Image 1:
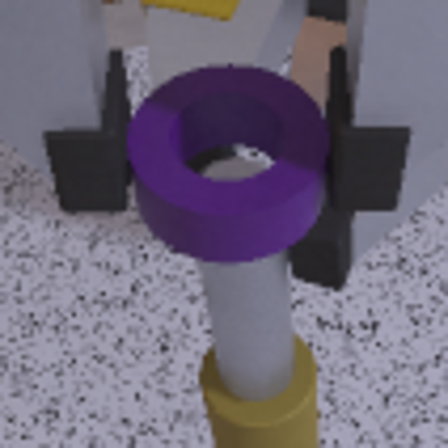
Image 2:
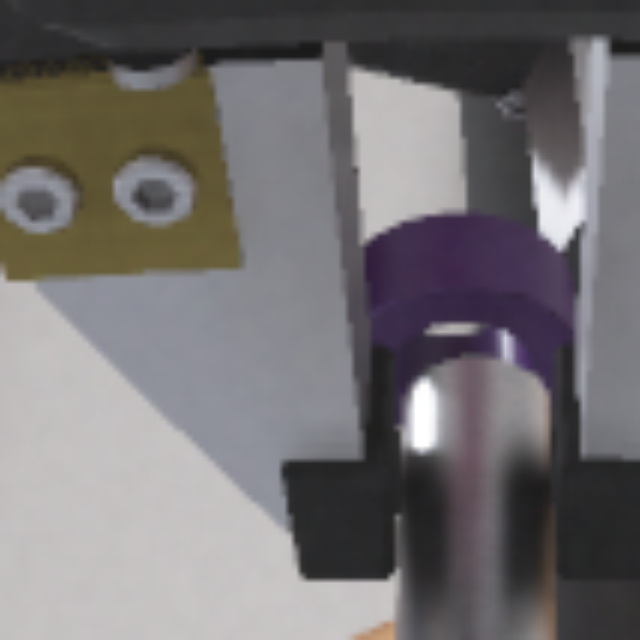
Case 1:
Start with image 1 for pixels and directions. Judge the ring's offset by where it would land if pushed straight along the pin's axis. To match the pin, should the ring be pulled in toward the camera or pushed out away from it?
Pushed out
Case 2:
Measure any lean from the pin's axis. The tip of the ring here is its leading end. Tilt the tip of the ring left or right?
Right
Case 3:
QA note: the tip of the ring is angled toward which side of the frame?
Left
